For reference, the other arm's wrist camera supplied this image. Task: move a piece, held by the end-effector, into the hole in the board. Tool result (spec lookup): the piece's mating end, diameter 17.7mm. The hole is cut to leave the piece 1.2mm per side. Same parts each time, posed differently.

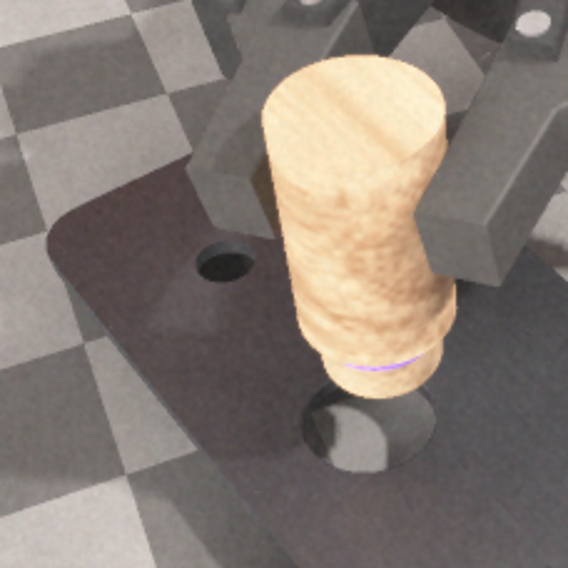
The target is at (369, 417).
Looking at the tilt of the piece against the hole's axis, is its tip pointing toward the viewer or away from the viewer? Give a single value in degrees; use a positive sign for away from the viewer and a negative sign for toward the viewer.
0
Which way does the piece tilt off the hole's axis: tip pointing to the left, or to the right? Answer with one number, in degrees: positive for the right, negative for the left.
0
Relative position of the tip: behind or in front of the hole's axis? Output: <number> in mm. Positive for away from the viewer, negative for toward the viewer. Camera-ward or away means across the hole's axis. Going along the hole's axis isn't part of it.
3
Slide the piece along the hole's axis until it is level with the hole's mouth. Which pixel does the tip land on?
(388, 399)
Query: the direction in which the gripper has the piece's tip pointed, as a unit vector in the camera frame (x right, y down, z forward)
[0.01, 0.68, 0.73]

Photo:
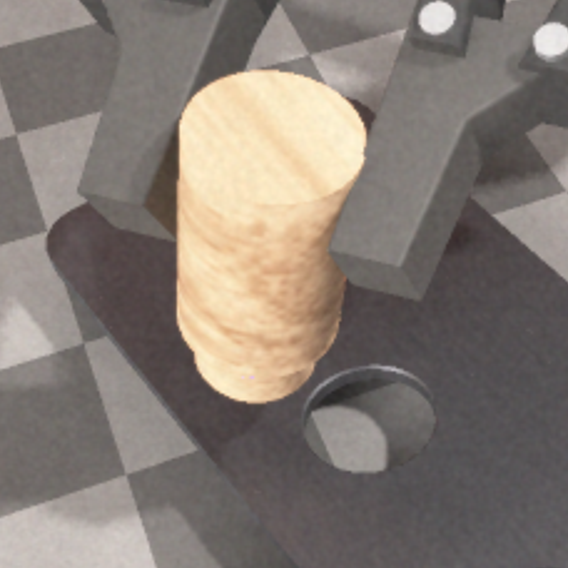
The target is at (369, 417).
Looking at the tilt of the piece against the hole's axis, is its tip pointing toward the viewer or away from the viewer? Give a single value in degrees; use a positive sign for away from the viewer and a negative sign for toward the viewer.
7
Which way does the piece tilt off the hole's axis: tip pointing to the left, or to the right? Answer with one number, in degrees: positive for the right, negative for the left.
-10
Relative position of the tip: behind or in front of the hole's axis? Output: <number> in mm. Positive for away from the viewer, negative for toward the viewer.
6
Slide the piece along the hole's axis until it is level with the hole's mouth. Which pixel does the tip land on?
(266, 405)
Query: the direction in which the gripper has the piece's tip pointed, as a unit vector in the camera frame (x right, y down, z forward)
[-0.19, 0.61, 0.77]
